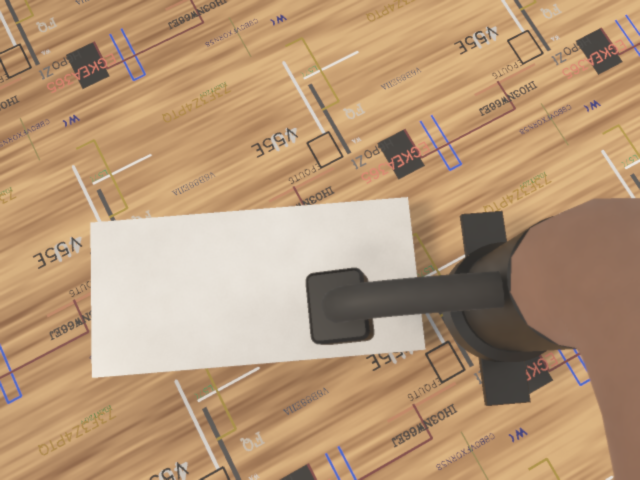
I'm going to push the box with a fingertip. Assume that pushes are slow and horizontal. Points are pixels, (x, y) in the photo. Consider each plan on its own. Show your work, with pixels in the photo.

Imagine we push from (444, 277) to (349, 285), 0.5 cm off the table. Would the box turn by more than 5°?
Center of mass: (257, 288)
Looking along the push, its line passes 0.1 cm left of the center of mass.
That leaves almost no lever to turn it.
Answer: No.

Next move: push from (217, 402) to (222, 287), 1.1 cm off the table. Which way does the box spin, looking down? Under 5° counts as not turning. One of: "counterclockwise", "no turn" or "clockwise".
Center of mass: (257, 288)
Looking along the push, its line passes 2.2 cm left of the center of mass.
Pushing on the left turns it clockwise.
Answer: clockwise
